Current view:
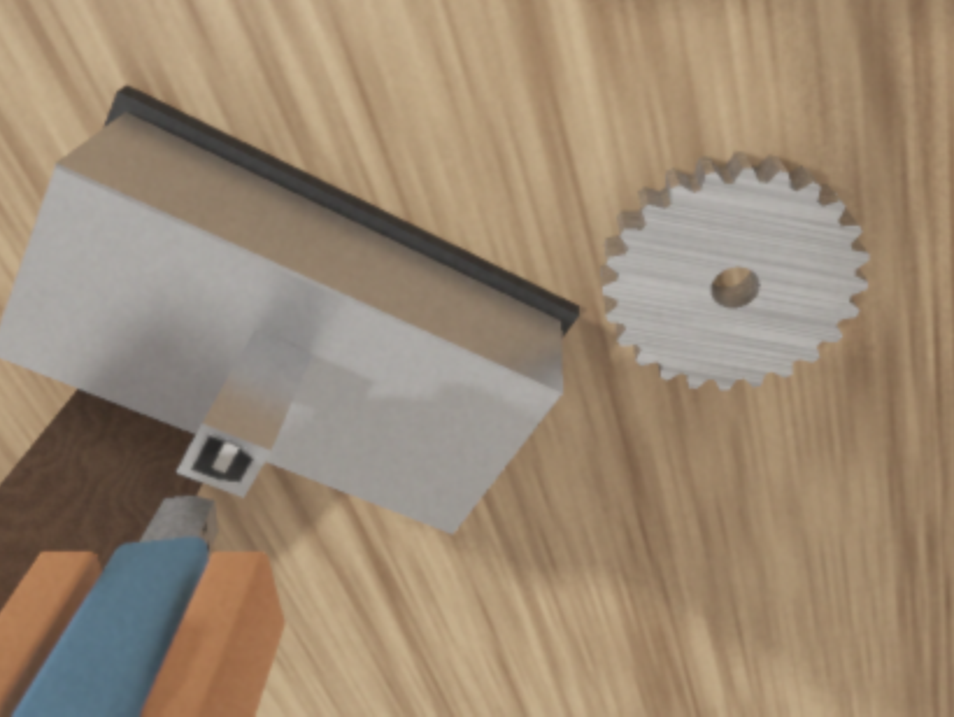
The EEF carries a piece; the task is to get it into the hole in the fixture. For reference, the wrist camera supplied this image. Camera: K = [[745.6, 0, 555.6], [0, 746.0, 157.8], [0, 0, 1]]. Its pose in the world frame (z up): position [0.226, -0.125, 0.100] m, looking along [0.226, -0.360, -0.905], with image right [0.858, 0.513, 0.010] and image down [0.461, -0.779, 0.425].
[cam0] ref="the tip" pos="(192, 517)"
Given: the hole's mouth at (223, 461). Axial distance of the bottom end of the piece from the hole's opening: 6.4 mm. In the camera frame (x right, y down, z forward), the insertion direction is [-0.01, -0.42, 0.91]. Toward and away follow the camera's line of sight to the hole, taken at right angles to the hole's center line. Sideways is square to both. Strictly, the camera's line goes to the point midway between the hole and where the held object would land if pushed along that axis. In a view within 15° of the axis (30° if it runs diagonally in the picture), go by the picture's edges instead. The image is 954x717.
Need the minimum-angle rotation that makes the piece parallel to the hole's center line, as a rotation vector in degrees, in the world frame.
[17, 1, 0]
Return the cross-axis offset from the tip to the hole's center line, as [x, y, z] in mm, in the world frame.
[0.2, 6.1, 0.0]
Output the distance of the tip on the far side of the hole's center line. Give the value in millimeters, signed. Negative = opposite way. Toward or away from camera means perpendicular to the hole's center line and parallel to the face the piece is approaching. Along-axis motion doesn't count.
+6
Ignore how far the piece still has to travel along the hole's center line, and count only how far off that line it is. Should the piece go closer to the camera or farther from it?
Closer
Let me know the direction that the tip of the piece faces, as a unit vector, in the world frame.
[0.01, -0.30, -0.95]
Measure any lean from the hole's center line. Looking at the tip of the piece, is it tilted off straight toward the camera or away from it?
Away
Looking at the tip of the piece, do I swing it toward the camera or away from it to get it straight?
Toward
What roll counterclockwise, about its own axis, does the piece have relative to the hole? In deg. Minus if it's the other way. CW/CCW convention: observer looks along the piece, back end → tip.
+31
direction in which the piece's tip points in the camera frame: [-0.15, -0.17, 0.97]
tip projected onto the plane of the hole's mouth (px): (209, 484)
